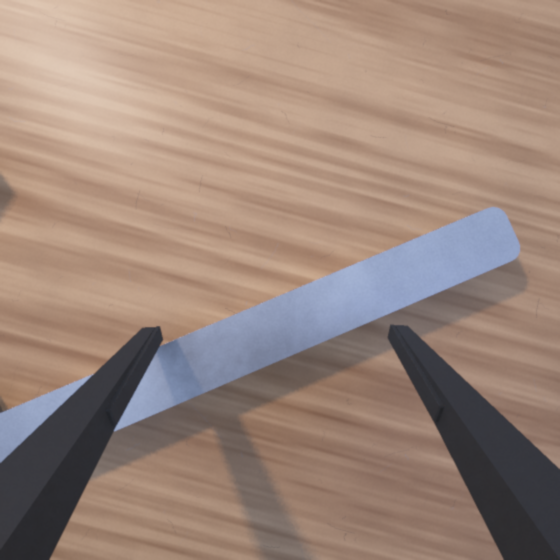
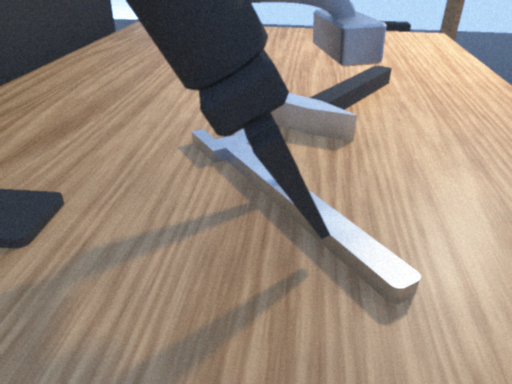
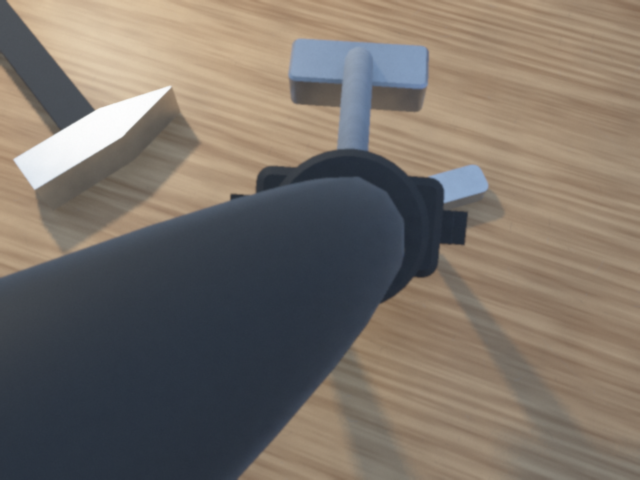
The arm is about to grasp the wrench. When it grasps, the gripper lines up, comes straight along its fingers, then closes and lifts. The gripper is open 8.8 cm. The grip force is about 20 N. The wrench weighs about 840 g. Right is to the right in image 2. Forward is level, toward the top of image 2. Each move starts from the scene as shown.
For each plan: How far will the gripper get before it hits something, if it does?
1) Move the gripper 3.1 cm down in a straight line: About 0.6 cm
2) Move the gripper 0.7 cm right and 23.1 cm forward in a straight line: About 13.4 cm
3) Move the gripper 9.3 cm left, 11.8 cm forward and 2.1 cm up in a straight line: All the way
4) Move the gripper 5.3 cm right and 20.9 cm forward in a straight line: About 12.1 cm
